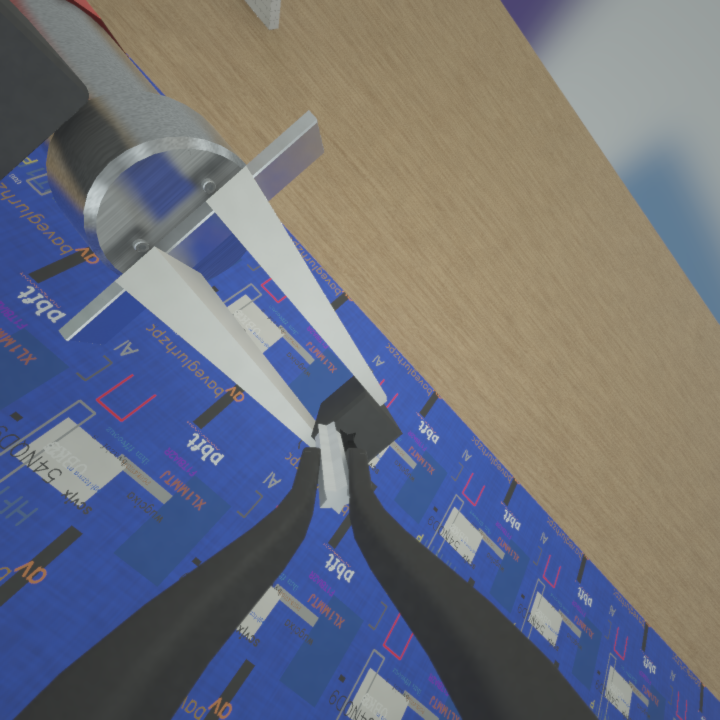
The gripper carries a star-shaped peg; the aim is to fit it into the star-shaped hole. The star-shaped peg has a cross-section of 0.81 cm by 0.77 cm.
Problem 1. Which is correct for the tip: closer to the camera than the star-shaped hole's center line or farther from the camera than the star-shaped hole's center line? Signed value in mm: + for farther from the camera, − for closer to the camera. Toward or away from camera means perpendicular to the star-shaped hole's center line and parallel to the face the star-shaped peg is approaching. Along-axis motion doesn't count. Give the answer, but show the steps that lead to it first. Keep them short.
Tip at [327, 431], star-shaped hole at [345, 441]
Gap along the axis ≈ 6.7 mm
Pushed straight in, it lands at [328, 424]
Its miss has a component of 16.3 px closer to the camera
Scale that way ≈ 2.77 px/mm
Offset = 16.3 / 2.77 = 5.9 mm
So: -5.9
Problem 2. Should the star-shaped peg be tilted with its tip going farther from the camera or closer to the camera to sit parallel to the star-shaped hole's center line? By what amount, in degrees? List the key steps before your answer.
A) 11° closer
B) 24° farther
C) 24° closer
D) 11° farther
Tip at [327, 431]
20 mm back along its center line: [333, 474]
If it were straight, that would be at [323, 461]
The difference has a component of 14.9 px farther from the camera
At about 3.82 px/mm, that's 14.9 / 3.82 = 3.9 mm
Its rear end leans asin(3.9 / 20) = 11° that way, so its tip points closer to the camera
So: D
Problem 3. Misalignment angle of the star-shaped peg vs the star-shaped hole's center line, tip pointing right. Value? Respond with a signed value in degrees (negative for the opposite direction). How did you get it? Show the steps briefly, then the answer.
Tip at [327, 431]
20 mm back along its center line: [333, 474]
If it were straight, that would be at [323, 461]
The difference has a component of 11.2 px right
At about 4.03 px/mm, that's 11.2 / 4.03 = 2.8 mm
Its rear end leans asin(2.8 / 20) = 8° that way, so its tip points left
So: -8
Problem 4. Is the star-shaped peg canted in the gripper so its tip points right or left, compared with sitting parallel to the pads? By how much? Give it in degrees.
left, 8°
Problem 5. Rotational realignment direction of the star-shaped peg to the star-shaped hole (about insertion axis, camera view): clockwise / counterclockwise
clockwise
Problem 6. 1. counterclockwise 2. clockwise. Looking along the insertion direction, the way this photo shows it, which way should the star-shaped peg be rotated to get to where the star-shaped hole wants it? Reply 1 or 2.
2
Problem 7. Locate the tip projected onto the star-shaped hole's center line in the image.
[345, 449]
